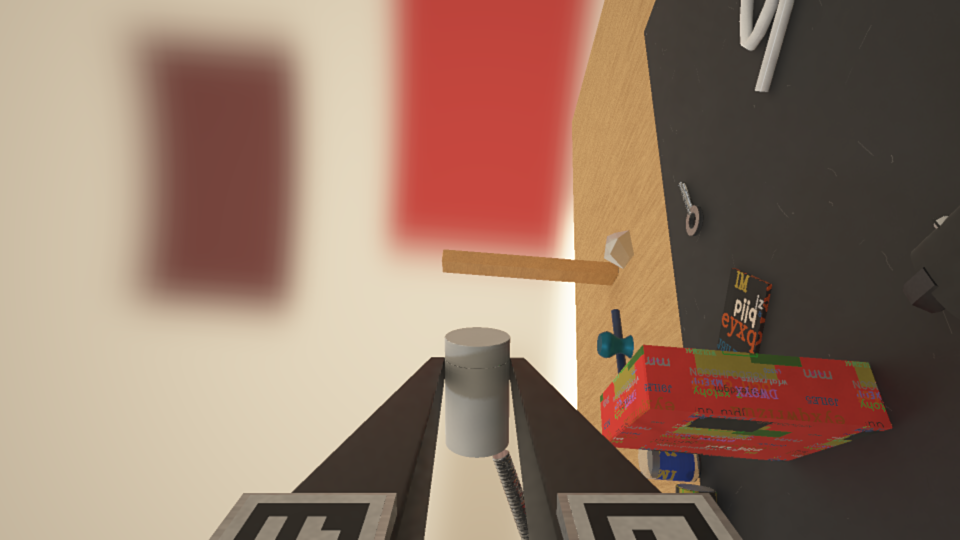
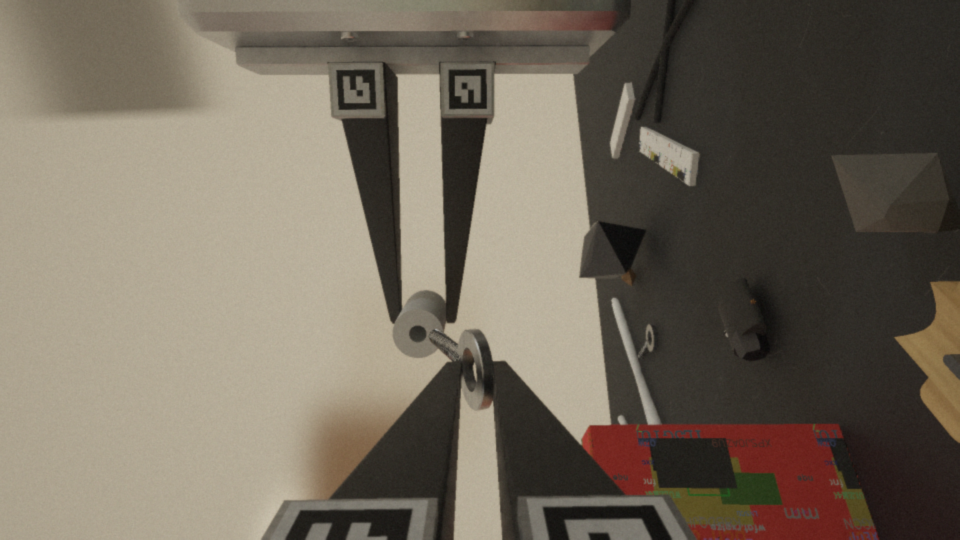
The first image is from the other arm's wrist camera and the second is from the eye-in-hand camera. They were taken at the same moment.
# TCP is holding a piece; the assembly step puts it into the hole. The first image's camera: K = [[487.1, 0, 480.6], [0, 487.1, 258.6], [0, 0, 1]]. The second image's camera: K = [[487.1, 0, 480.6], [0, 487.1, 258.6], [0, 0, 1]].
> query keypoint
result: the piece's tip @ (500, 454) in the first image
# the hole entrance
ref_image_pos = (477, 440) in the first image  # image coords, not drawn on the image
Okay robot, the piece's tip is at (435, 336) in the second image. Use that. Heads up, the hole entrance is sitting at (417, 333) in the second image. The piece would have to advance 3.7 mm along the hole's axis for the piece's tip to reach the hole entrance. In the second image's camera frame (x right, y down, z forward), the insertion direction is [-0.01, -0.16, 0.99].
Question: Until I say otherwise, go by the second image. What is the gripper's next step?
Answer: Swing the piece's rear end 17 deg left and 11 deg away from the camera, pivoting on its tip. Shift the piece 5.8 mm left and 2.3 mm away from the camera. Then slide it straight in.
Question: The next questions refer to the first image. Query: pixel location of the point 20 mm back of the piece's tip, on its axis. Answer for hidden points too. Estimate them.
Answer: (524, 522)
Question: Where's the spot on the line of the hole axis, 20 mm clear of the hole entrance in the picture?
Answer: (476, 509)
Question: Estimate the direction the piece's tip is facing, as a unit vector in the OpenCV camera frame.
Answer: [-0.33, -0.94, -0.06]
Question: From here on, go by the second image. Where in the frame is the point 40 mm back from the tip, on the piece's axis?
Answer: (477, 371)
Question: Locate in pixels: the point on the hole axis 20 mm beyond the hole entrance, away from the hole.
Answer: (409, 355)
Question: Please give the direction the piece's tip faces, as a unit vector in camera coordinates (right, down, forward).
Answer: [-0.34, -0.07, 0.94]
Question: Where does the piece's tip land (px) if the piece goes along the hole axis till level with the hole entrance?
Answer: (436, 332)
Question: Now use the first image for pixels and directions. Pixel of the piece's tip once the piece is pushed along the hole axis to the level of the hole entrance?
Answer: (500, 441)
